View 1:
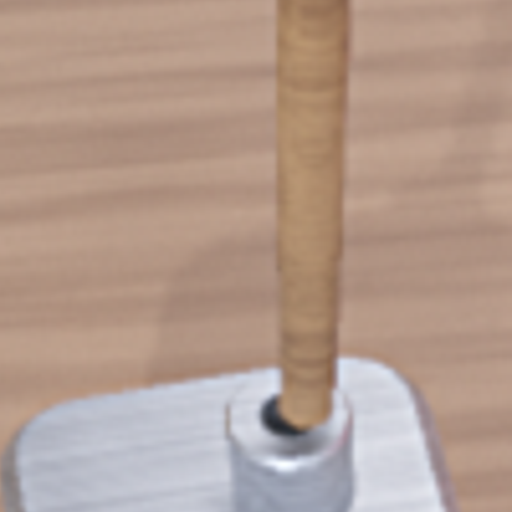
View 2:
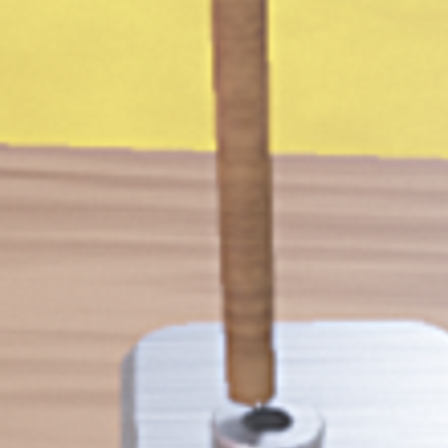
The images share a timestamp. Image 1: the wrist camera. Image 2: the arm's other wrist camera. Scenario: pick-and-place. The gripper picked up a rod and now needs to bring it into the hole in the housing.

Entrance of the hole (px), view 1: (288, 414)
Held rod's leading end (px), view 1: (307, 405)
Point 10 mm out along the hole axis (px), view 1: (280, 314)
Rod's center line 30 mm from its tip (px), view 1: (312, 99)
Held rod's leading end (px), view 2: (251, 397)
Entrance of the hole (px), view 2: (267, 420)
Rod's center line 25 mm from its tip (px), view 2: (241, 92)
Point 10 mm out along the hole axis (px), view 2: (270, 314)
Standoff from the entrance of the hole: 1.7 mm
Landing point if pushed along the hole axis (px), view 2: (251, 414)
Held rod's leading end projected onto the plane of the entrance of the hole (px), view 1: (308, 421)
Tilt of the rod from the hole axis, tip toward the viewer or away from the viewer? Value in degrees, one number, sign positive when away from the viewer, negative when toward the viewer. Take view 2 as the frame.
-7
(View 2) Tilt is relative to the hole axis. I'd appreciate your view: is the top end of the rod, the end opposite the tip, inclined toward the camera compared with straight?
No
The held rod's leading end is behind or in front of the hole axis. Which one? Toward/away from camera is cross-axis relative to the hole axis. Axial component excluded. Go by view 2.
Behind
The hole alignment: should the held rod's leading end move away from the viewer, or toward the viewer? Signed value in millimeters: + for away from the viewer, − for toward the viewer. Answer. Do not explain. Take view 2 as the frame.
-0.9
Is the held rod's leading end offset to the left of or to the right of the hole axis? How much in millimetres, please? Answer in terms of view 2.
Left, 1.5 mm
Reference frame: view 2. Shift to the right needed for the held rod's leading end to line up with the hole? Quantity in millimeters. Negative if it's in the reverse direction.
+1.5
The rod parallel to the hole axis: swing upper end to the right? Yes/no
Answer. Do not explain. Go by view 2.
Yes
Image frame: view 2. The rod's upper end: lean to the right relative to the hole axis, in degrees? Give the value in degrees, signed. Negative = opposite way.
-2
